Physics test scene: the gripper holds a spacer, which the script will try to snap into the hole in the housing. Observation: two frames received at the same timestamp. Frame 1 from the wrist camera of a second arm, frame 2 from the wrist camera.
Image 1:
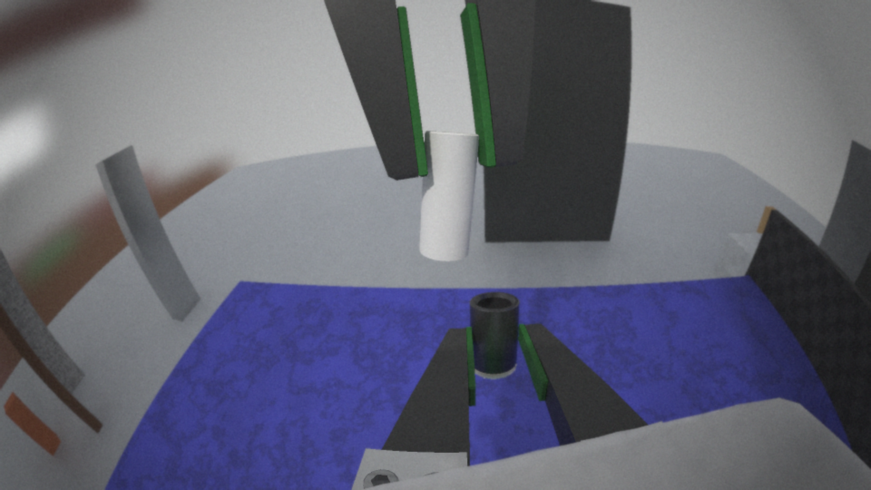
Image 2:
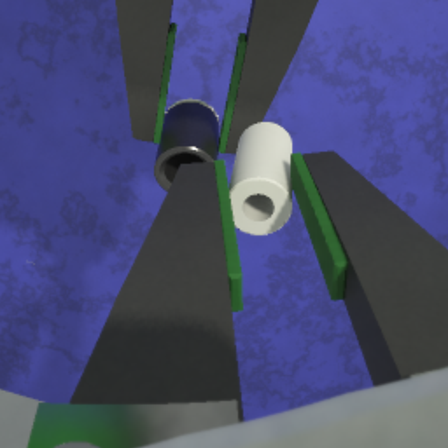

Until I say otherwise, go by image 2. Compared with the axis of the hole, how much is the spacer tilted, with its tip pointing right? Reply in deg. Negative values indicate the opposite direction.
6
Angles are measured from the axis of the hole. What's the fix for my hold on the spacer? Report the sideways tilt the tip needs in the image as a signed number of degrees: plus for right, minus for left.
-6°
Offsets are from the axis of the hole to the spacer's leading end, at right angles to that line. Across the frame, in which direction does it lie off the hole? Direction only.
right
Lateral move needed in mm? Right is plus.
-17 mm
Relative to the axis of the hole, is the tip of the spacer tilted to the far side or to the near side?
far side
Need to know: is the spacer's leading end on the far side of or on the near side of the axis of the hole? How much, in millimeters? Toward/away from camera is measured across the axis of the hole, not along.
near side, 23 mm
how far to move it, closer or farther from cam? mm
farther, 23 mm
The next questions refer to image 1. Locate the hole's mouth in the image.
(494, 300)
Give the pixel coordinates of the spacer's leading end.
(444, 250)
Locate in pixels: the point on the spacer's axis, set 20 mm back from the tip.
(450, 155)
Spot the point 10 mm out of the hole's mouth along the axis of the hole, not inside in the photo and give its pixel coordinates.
(494, 269)
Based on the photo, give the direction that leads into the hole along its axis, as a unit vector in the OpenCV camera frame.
[0.06, 0.97, 0.22]
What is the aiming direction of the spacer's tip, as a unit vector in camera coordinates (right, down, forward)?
[-0.06, 0.93, 0.38]
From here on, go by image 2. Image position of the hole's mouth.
(185, 173)
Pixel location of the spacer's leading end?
(265, 147)
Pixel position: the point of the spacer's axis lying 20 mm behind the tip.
(260, 194)
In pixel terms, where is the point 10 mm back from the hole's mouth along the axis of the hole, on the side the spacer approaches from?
(182, 198)
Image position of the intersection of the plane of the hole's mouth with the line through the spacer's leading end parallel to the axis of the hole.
(259, 92)
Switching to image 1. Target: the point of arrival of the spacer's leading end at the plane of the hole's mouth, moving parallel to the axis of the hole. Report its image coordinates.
(448, 343)
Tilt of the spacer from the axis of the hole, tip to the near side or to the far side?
far side
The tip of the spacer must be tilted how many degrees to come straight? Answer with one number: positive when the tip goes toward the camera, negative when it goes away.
+9°
